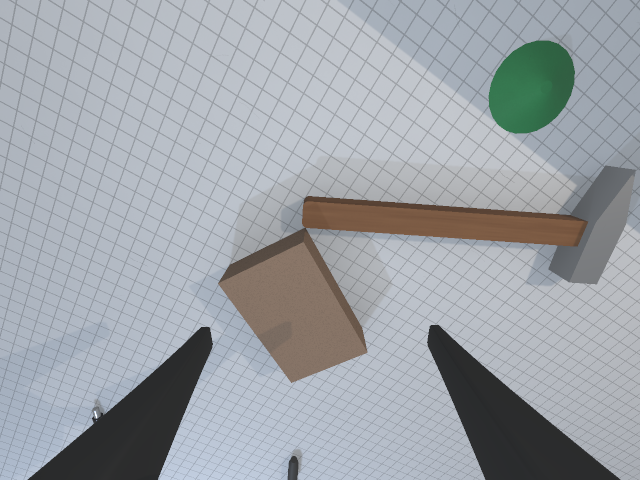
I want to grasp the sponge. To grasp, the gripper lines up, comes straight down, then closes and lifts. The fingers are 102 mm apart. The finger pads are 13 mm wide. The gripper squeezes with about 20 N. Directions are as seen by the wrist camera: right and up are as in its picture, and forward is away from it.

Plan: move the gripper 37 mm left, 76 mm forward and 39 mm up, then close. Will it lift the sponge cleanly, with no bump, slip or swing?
No.

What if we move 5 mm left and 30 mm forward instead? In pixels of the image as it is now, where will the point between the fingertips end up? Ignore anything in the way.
(311, 317)

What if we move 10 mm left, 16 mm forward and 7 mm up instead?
(301, 311)
